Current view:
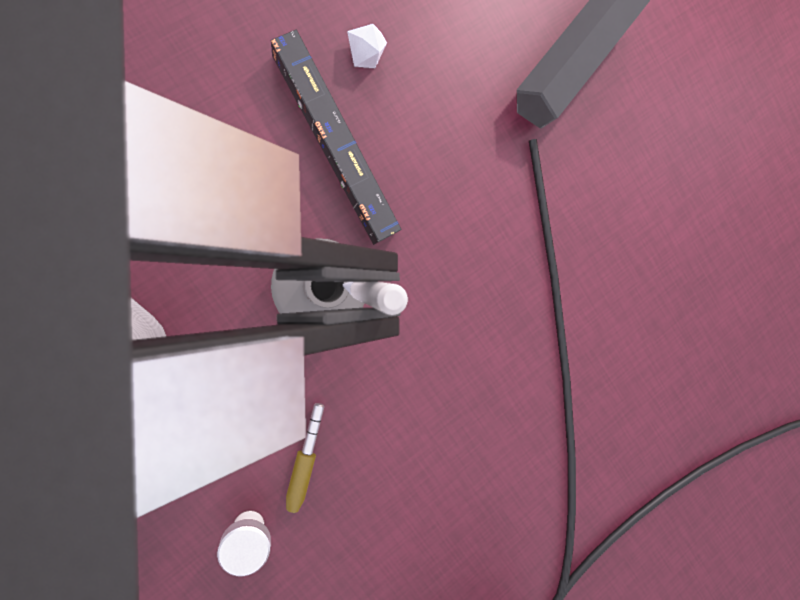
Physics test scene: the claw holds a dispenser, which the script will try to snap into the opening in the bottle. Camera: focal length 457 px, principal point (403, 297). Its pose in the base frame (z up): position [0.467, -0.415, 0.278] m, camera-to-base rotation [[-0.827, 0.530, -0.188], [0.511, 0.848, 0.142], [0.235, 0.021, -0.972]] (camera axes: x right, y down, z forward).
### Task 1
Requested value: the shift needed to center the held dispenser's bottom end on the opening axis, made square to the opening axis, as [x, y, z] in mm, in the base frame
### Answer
[3.8, -2.1, 0.0]
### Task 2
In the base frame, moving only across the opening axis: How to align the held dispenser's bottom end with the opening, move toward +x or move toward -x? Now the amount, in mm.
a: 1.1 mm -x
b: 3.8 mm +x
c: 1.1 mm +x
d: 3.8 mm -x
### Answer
b
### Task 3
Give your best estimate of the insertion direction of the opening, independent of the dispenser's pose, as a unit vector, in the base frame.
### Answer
[0.00, 0.00, -1.00]
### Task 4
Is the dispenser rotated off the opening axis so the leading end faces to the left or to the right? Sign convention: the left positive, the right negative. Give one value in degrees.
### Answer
-0.1
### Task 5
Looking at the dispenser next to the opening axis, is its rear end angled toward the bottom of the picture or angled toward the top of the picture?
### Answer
down
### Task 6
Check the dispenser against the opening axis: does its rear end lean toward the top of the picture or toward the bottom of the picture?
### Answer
down
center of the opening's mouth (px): (327, 285)
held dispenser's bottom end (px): (344, 285)
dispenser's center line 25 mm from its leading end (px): (353, 287)
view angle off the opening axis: 4.2°
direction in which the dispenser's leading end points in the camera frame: [-0.23, -0.06, 0.97]
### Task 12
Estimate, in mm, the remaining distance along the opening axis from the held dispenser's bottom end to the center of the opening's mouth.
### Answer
Can't tell exactly when looking along the axis: probably 15 to 35 mm. A side view would help.
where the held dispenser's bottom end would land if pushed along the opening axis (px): (338, 285)
